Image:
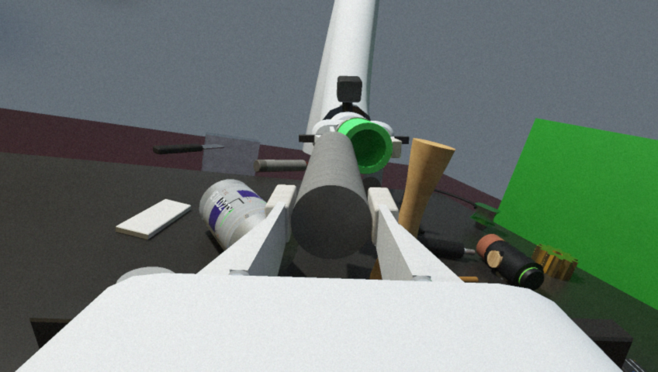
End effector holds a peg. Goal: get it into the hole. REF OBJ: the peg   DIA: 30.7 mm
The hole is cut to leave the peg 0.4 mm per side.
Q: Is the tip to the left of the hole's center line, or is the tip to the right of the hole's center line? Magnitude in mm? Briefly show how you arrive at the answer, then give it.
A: Tip at (333, 151), hole at (367, 148)
Gap along the axis ≈ 16.1 mm
Pushed straight in, it lands at (332, 148)
Its miss has a component of 34.9 px to the left
Scale that way ≈ 1.21 px/mm
Offset = 34.9 / 1.21 = 28.8 mm
Answer: Left, 28.8 mm
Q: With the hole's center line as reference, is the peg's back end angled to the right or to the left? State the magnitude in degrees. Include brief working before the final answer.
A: Tip at (333, 151)
50 mm back along its center line: (332, 168)
If it were straight, that would be at (338, 163)
The difference has a component of 5.9 px to the left
At about 1.62 px/mm, that's 5.9 / 1.62 = 3.6 mm
Its back end leans asin(3.6 / 50) = 4° that way, so its tip points to the right
Answer: Left, 4 degrees
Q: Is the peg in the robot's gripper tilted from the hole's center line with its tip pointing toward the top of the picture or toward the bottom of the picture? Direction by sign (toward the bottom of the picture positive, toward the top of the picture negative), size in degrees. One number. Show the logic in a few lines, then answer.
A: Tip at (333, 151)
50 mm back along its center line: (332, 168)
If it were straight, that would be at (338, 163)
The difference has a component of 5.1 px toward the bottom of the picture
At about 1.59 px/mm, that's 5.1 / 1.59 = 3.2 mm
Its back end leans asin(3.2 / 50) = 4° that way, so its tip points toward the top of the picture
Answer: -4
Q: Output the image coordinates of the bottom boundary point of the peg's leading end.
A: (333, 170)
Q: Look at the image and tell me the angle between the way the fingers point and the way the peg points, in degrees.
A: 0 degrees
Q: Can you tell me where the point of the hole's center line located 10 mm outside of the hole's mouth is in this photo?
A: (369, 150)
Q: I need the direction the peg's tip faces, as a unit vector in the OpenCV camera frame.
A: [0.02, -0.31, 0.95]
